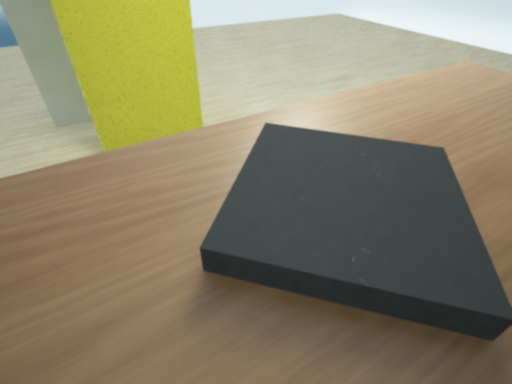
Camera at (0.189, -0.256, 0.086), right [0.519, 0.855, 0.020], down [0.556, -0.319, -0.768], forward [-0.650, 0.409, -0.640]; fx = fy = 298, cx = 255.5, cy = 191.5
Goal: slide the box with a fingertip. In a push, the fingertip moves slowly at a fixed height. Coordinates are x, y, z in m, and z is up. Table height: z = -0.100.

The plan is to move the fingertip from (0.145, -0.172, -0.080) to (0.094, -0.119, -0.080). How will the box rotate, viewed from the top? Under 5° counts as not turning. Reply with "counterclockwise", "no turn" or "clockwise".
no turn
